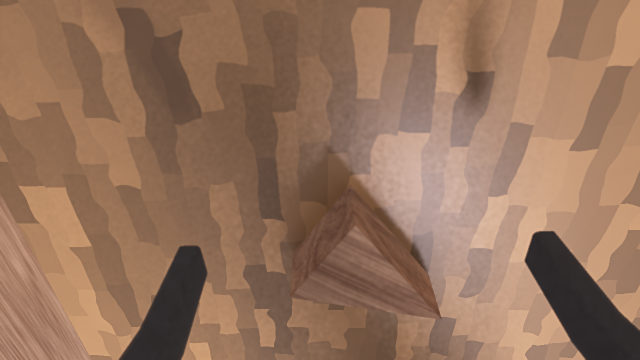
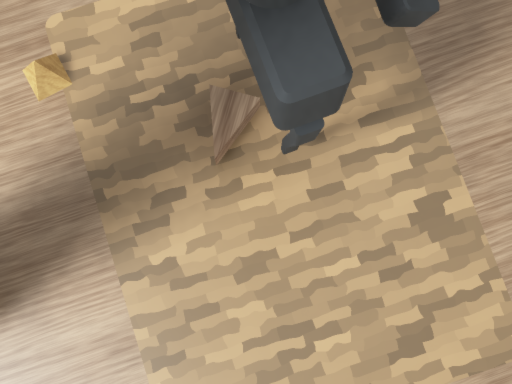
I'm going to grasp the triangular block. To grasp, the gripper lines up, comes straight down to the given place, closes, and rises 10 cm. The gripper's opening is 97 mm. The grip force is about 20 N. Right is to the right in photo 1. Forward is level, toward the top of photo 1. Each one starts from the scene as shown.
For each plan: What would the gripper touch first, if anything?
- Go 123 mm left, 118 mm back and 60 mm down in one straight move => The triangular block
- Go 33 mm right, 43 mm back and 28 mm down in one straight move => The triangular block
